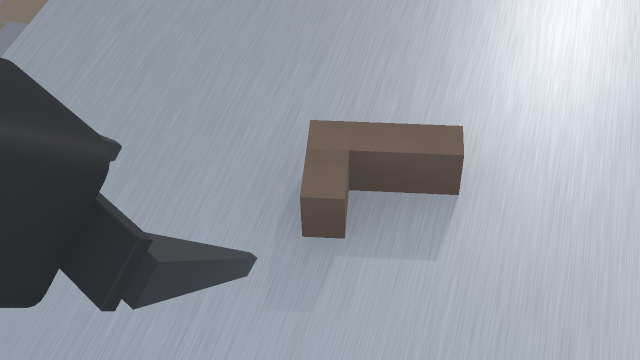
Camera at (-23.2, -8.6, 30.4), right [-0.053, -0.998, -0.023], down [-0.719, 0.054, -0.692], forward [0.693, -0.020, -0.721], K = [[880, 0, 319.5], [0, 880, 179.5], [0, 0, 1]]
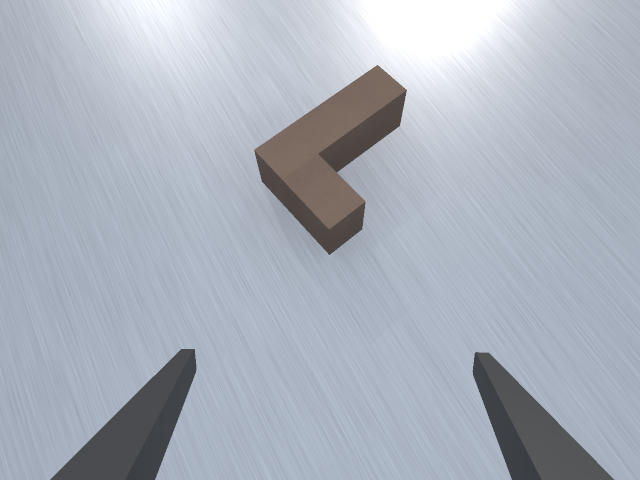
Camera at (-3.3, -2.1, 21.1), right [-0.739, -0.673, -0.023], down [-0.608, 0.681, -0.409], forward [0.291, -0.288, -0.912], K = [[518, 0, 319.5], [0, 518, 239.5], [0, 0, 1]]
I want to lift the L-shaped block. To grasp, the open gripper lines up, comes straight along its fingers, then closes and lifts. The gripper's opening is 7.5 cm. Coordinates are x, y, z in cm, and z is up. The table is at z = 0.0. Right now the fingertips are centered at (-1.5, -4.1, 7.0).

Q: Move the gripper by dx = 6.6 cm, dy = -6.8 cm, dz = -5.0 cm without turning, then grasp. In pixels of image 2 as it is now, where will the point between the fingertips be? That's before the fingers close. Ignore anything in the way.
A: (324, 164)

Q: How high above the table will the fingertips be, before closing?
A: 2.0 cm

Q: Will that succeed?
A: Yes

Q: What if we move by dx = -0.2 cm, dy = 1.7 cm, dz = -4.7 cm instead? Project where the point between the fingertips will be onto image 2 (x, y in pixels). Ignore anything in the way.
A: (304, 429)
